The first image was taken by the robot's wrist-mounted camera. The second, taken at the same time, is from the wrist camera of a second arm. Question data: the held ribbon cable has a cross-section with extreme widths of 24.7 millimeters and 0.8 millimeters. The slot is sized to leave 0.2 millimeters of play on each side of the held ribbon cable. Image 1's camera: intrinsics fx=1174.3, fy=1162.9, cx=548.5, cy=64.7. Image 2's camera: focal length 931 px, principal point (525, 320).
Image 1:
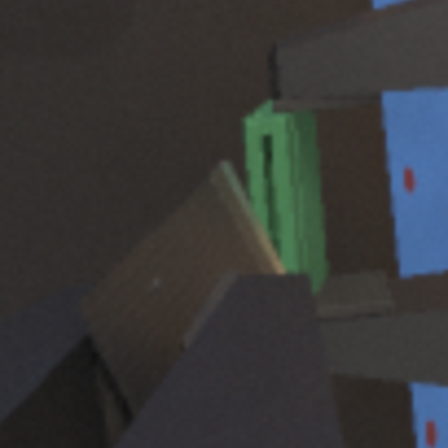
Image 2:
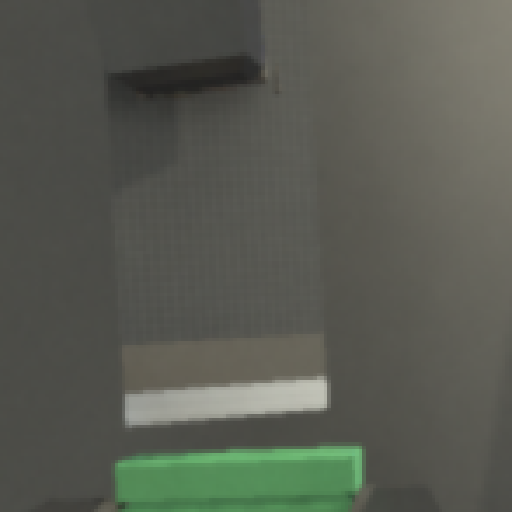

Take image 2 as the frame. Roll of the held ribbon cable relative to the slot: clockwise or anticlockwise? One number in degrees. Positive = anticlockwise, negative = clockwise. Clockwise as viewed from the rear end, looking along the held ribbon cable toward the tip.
22
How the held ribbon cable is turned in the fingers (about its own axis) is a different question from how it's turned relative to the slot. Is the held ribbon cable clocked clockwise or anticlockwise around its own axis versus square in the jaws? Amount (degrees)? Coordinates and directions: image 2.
22° anticlockwise
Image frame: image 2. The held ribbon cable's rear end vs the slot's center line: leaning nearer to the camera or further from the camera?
Nearer
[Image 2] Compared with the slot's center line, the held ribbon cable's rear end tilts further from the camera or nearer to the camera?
Nearer
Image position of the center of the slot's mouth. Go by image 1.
(272, 222)
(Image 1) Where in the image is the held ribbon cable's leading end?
(265, 239)
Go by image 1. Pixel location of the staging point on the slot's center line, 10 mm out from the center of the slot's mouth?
(256, 241)
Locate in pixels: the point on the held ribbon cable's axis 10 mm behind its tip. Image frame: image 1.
(252, 260)
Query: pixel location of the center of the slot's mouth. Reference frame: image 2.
(241, 454)
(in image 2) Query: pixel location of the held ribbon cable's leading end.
(230, 416)
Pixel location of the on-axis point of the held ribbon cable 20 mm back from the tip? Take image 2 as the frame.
(222, 260)
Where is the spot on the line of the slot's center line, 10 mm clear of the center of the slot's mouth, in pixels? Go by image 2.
(238, 377)
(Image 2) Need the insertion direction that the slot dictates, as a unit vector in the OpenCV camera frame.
[0.04, 1.00, 0.02]
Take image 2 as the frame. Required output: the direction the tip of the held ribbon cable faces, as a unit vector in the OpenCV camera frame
[0.04, 1.00, 0.06]
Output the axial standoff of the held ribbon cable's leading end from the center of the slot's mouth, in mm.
5.0
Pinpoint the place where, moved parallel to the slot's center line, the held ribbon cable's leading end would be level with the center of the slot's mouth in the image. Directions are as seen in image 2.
(232, 454)
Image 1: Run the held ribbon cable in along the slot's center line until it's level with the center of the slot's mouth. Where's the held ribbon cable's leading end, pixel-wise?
(273, 229)
